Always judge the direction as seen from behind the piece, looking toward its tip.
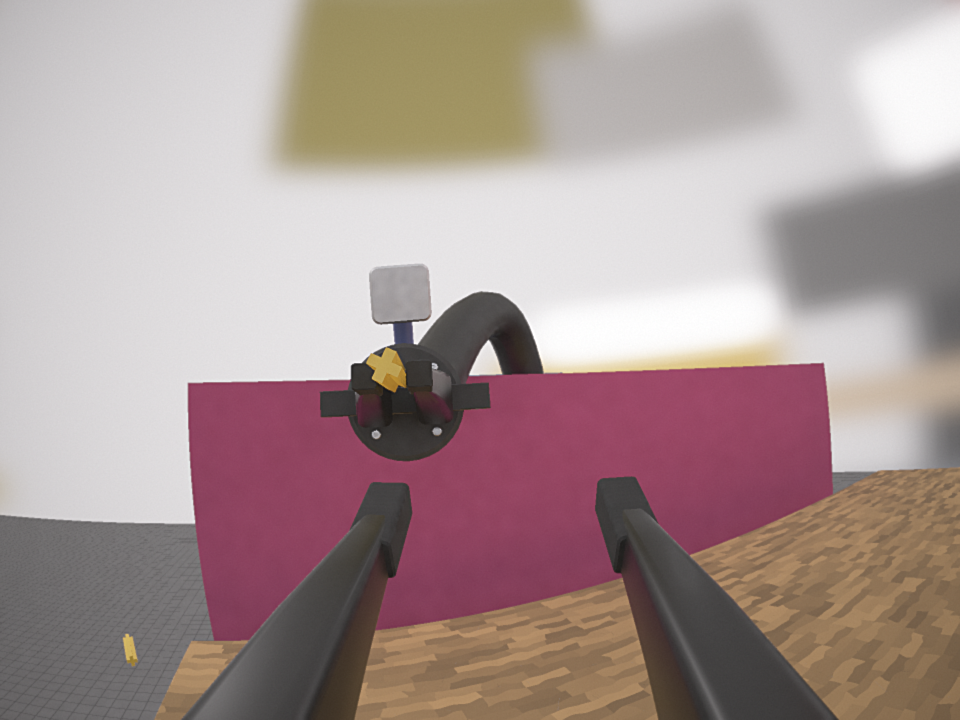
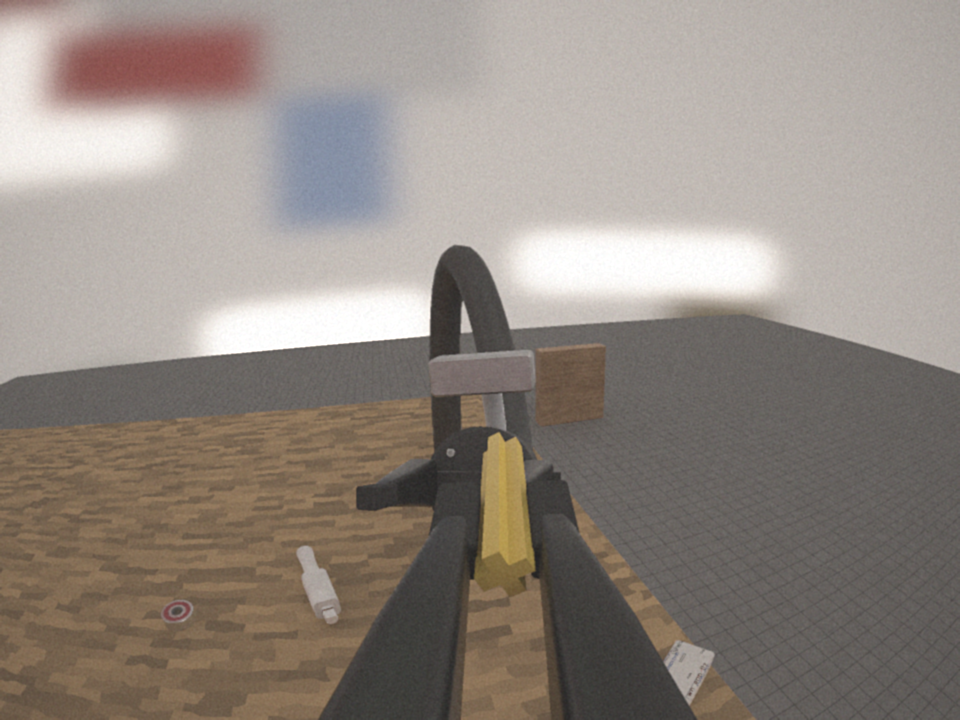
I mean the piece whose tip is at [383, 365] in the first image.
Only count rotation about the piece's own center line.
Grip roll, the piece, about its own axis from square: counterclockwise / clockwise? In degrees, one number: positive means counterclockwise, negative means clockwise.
27.4
